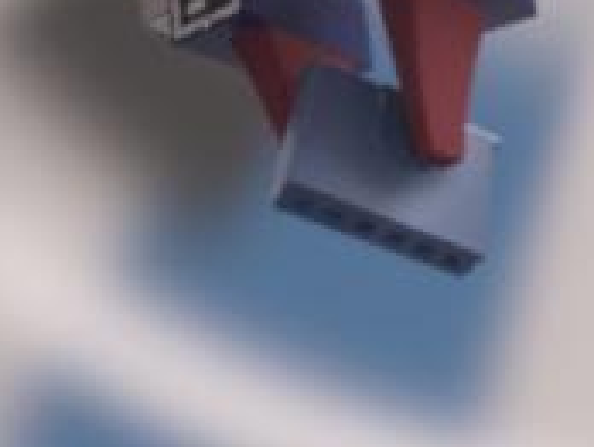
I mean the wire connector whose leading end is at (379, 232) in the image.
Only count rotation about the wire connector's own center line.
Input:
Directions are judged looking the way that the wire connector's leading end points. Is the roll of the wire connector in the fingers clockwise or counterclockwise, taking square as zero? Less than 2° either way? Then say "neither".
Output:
Clockwise
